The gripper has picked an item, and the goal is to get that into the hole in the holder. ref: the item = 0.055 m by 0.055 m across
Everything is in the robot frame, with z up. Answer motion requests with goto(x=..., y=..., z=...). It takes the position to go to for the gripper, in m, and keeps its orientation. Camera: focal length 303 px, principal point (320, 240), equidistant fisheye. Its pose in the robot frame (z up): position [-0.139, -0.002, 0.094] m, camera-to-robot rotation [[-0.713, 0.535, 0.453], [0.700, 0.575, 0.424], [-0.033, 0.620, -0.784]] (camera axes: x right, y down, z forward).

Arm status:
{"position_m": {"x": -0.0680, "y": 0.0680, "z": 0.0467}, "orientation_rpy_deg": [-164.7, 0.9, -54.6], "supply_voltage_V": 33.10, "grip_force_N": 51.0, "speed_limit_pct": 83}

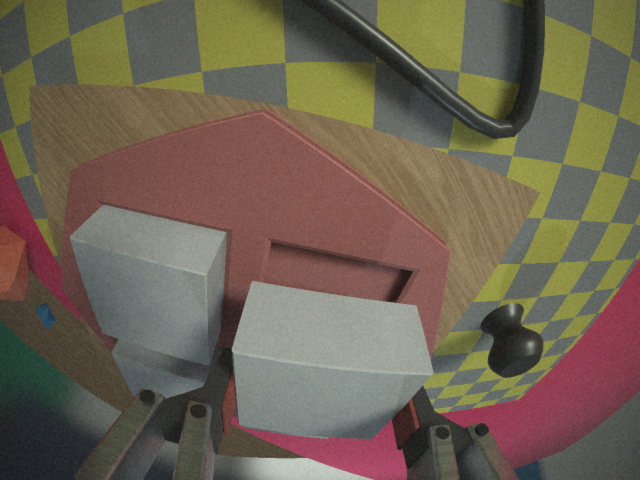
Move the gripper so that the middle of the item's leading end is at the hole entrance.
goto(x=-0.0680, y=0.0702, z=0.0283)
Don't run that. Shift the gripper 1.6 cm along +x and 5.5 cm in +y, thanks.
goto(x=-0.0520, y=0.1230, z=0.0467)
